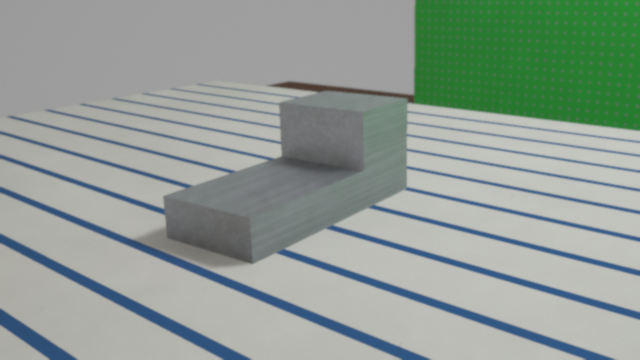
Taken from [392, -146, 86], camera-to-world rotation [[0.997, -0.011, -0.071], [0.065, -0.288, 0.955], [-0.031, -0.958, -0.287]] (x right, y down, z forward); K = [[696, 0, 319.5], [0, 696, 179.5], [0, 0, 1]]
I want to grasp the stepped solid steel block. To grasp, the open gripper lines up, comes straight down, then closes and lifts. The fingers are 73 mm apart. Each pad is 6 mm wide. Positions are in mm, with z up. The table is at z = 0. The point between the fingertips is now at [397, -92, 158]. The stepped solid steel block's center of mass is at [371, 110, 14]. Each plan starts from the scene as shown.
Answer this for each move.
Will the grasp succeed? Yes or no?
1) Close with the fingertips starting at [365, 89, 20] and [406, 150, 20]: Yes
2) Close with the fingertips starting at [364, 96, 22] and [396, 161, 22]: Yes
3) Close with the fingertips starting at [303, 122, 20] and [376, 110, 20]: No
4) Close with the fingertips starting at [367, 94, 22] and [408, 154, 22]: Yes
